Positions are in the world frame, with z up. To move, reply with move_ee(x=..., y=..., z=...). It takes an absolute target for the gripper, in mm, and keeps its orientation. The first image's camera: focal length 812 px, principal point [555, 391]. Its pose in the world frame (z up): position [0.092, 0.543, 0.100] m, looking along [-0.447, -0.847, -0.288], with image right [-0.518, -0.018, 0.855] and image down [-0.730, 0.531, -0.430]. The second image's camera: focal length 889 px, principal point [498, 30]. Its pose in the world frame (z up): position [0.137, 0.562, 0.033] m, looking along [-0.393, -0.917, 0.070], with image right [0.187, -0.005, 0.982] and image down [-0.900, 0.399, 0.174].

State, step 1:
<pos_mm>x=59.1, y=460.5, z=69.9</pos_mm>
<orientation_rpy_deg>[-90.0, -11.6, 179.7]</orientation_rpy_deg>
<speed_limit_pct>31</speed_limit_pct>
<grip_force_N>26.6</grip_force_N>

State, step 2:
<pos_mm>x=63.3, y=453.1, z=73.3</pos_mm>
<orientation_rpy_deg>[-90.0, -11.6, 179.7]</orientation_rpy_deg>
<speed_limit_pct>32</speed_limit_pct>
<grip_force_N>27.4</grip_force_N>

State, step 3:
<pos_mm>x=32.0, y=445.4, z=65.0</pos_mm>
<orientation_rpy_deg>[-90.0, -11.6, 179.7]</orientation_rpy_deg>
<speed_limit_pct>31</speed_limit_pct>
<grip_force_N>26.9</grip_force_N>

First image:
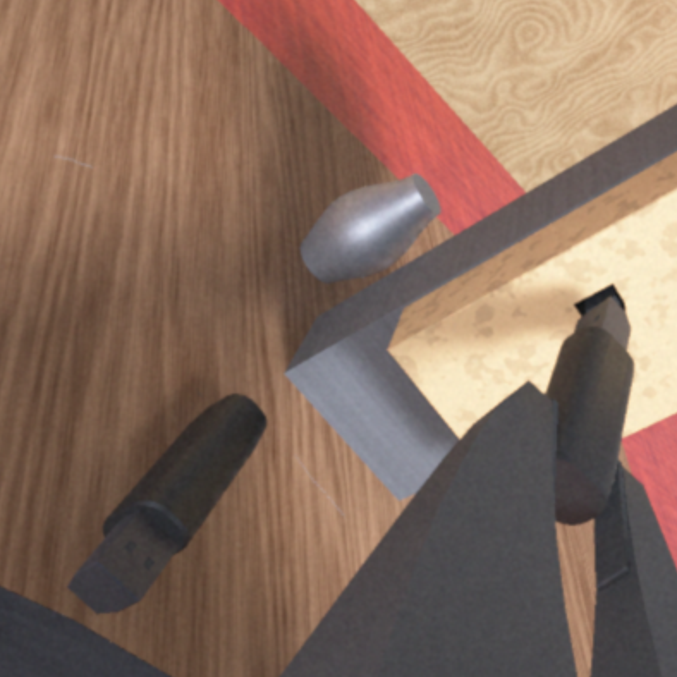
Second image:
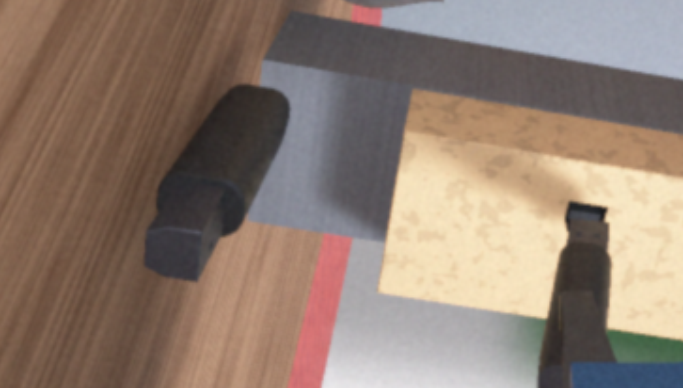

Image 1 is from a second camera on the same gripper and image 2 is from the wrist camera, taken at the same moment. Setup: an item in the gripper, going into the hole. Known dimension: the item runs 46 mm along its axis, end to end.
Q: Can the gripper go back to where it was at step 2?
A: move_ee(x=63.3, y=453.1, z=73.3)
